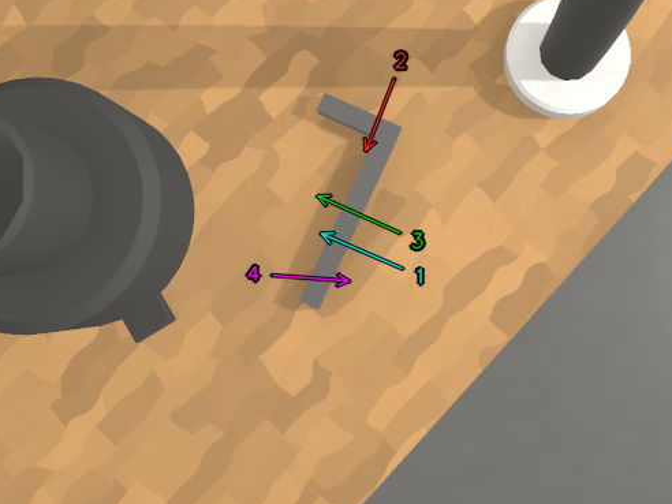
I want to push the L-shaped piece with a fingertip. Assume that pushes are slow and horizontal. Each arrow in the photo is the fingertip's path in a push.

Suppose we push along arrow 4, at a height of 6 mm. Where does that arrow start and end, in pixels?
From [271, 275] to [348, 280]

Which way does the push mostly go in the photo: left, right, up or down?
right

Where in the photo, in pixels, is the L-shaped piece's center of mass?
[351, 189]

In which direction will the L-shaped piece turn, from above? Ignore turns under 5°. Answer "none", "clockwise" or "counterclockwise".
counterclockwise
